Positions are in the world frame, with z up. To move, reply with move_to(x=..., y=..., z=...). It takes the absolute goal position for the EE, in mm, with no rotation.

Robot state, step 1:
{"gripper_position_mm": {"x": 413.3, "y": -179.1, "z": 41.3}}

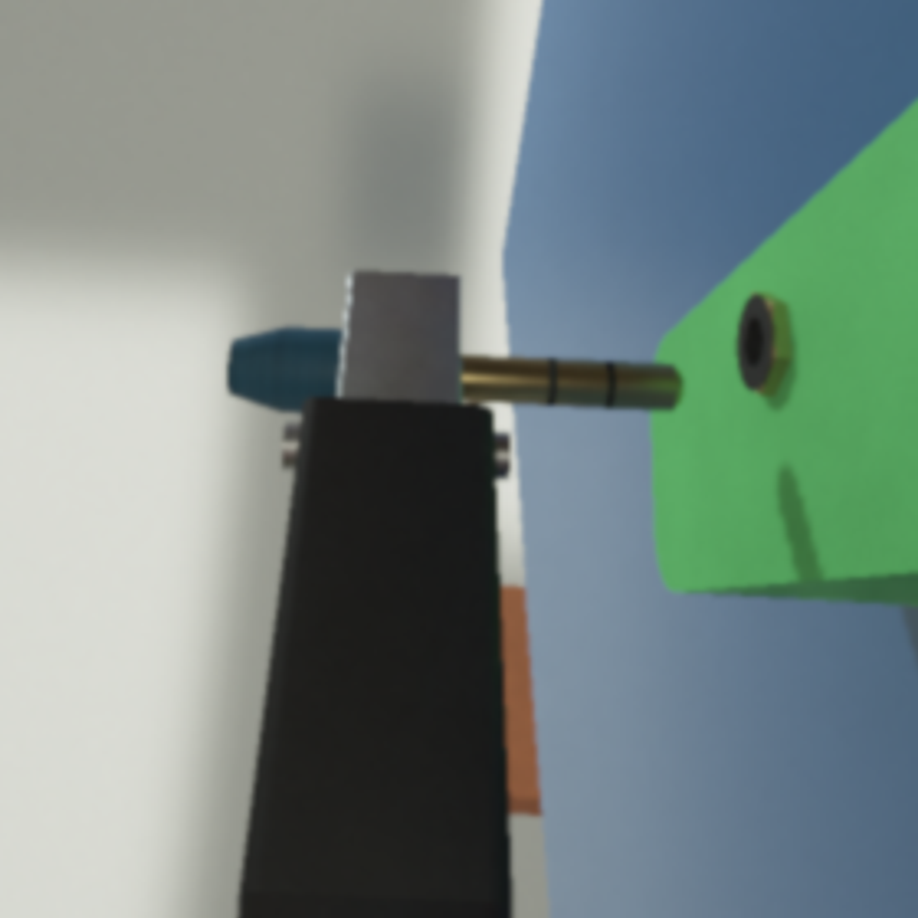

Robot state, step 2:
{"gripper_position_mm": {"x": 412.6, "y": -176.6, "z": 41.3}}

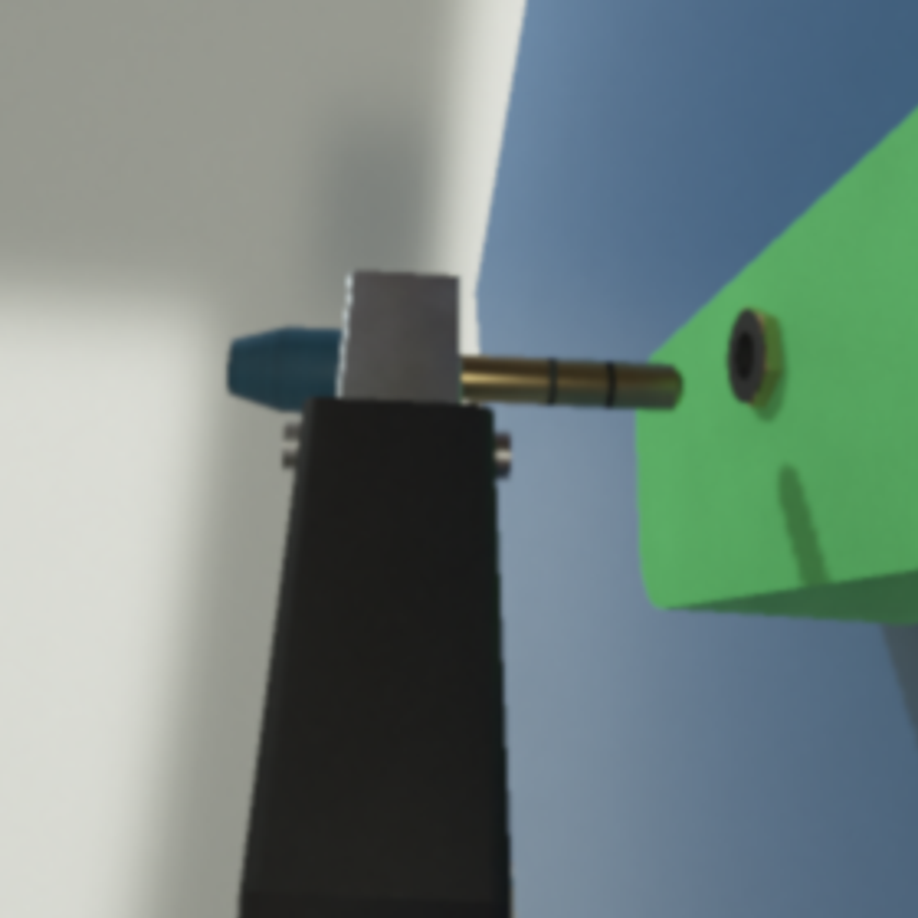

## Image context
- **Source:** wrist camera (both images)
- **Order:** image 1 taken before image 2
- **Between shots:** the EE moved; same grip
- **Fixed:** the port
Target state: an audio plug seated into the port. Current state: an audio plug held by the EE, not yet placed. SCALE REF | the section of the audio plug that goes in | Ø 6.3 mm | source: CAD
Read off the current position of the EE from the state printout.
{"x": 412.6, "y": -176.6, "z": 41.3}
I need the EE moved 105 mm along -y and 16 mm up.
move_to(x=412.6, y=-281.6, z=57.3)
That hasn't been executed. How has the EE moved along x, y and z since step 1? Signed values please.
{"x": -0.7, "y": 2.5, "z": 0.0}
